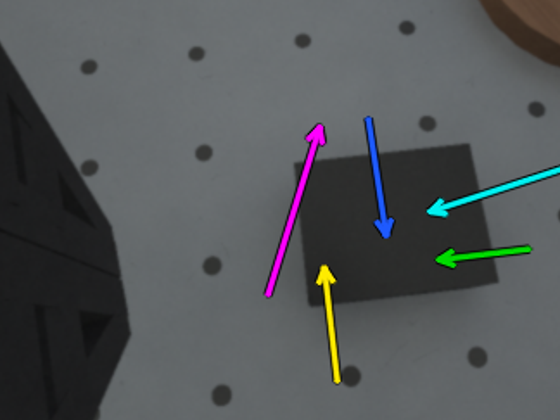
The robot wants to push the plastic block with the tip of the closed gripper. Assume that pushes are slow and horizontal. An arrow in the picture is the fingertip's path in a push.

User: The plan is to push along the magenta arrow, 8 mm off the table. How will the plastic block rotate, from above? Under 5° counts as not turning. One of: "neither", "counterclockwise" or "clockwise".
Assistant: clockwise
